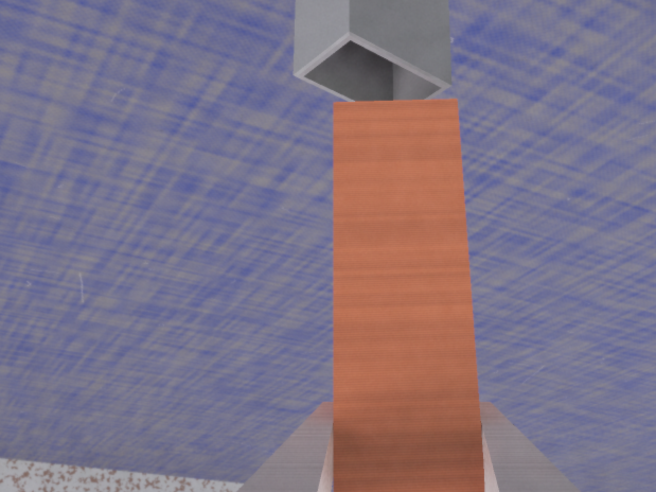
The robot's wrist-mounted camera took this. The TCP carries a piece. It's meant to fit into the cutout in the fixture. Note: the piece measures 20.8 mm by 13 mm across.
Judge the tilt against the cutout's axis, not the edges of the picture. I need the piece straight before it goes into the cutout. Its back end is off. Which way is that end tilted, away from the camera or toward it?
Toward the camera.
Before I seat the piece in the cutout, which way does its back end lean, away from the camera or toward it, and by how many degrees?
Toward the camera, by 5.5 degrees.
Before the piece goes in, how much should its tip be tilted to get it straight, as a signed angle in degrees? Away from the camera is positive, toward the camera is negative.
-5.5°
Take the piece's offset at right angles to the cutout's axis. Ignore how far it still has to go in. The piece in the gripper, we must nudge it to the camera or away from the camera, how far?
Away from the camera, 2 mm.
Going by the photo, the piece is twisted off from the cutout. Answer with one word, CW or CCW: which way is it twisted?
CCW
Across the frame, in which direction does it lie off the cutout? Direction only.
right
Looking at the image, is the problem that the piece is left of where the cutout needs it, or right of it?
It's right of it.
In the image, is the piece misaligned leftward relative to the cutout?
No
